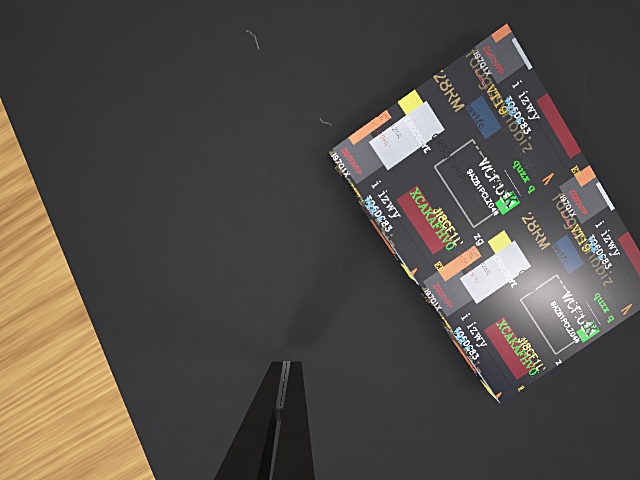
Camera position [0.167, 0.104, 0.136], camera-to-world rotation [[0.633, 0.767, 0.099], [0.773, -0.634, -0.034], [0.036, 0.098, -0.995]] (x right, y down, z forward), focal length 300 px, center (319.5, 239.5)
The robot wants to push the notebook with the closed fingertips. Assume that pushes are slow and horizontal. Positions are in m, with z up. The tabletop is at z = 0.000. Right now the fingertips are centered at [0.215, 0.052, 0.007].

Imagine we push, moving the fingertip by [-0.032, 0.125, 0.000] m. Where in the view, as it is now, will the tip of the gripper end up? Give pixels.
[465, 127]

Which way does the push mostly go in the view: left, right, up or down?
up

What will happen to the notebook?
It slides, and turns clockwise by about 35° (seen from above).

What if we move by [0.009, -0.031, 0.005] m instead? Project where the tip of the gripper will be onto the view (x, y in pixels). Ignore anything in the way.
[245, 430]
